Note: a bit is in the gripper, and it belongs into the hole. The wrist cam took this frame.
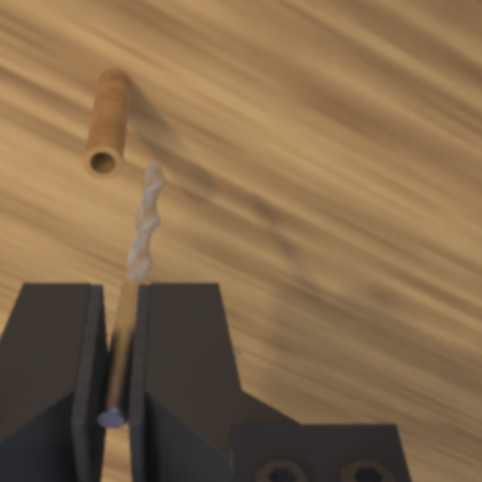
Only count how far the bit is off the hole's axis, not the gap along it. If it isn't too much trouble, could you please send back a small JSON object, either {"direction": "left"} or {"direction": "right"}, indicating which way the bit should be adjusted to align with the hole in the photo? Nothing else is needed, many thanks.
{"direction": "left"}
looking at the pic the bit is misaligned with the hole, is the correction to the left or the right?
to the left
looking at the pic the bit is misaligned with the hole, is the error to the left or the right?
to the right
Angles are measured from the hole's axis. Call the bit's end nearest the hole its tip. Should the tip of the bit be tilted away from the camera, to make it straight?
Yes
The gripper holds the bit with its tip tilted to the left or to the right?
The tip is tilted to the right.
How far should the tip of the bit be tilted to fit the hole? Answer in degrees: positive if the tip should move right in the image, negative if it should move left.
-4°
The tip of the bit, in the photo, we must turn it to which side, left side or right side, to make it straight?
left
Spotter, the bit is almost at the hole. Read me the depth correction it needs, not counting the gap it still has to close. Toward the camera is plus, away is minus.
-3 mm
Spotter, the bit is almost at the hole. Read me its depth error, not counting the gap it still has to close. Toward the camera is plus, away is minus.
+3 mm
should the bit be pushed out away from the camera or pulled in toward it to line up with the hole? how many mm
pushed out away from the camera, 3 mm
